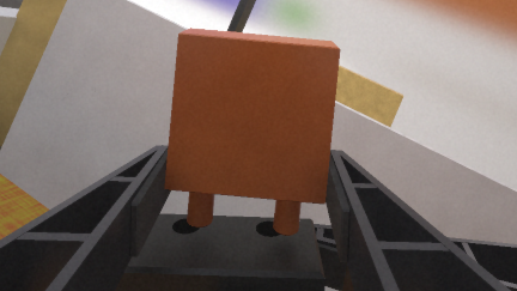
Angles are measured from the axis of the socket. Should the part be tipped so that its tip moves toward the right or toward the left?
Its tip should move toward the right.

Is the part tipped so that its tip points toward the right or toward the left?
Its tip points toward the left.

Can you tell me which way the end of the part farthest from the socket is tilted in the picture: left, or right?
Right

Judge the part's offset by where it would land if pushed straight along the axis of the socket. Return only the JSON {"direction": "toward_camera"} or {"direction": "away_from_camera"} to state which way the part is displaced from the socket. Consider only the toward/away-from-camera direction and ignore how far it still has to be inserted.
{"direction": "toward_camera"}

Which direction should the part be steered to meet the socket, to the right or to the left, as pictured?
It should be steered to the left.

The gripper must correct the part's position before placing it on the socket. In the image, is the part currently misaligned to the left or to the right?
To the right

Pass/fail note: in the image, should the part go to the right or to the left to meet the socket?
To the left
